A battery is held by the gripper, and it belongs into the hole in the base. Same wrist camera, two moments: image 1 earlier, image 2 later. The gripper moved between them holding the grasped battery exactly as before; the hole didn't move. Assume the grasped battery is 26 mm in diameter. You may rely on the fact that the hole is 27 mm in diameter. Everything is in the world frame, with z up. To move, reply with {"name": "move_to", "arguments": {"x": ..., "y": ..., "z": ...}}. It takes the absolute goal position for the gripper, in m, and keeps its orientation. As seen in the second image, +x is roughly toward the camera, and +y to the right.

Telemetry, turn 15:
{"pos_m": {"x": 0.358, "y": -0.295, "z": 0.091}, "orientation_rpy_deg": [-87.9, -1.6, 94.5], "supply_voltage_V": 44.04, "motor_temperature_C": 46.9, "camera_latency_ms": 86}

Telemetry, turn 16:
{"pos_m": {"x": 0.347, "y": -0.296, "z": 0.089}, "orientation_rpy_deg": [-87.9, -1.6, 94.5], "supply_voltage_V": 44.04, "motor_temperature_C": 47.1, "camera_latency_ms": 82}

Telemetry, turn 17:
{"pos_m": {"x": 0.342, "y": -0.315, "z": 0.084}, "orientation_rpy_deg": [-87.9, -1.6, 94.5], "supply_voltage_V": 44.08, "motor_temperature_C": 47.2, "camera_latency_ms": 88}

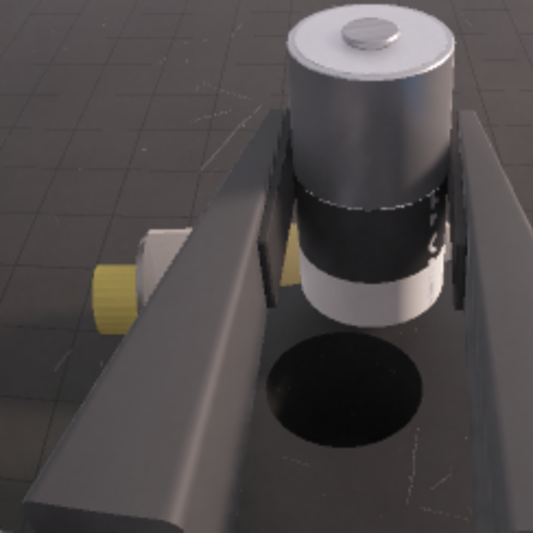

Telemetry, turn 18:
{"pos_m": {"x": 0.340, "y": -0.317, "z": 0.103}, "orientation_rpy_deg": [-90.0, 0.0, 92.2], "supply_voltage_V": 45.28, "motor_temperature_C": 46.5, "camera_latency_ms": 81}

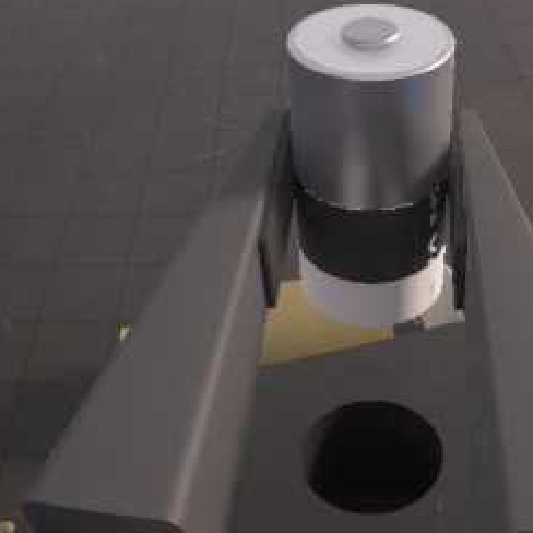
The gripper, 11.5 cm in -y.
{"name": "move_to", "arguments": {"x": 0.340, "y": -0.432, "z": 0.103}}

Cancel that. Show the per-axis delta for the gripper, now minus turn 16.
{"x": -0.007, "y": -0.021, "z": 0.014}

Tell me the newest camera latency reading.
81 ms
